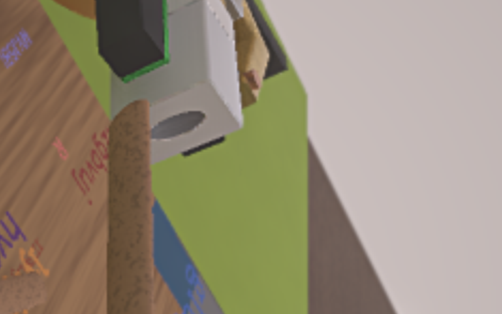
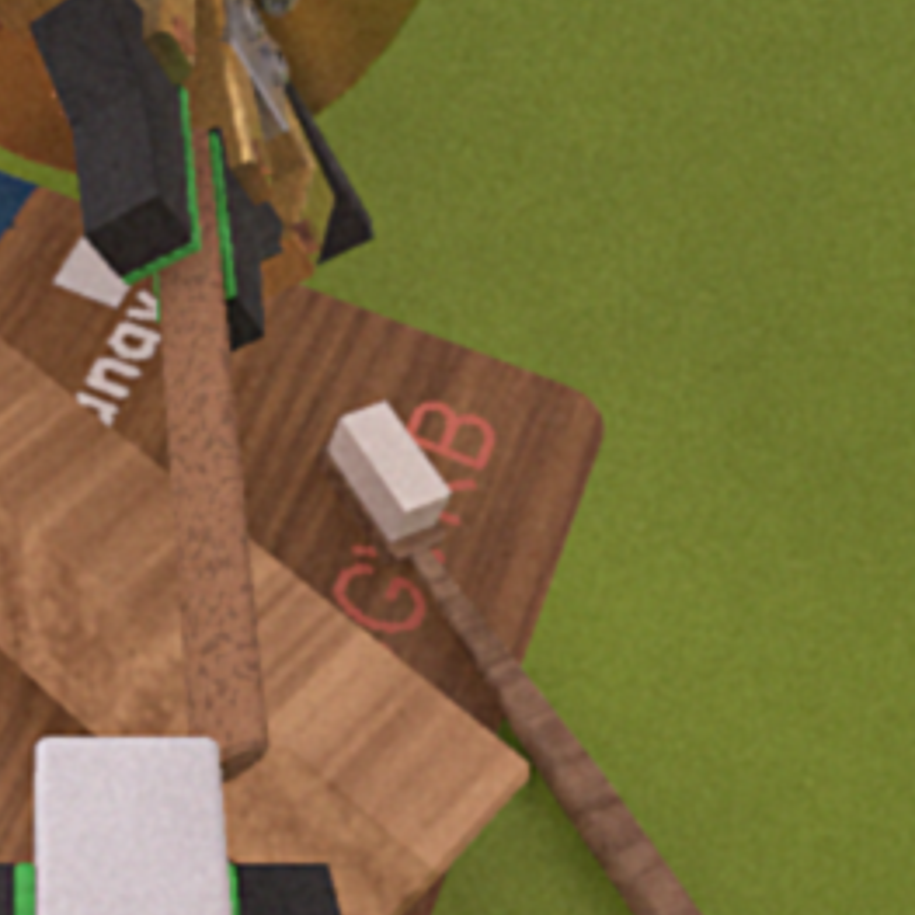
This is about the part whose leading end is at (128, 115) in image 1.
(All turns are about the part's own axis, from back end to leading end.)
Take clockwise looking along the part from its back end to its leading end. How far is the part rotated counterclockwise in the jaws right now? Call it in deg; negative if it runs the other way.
-30
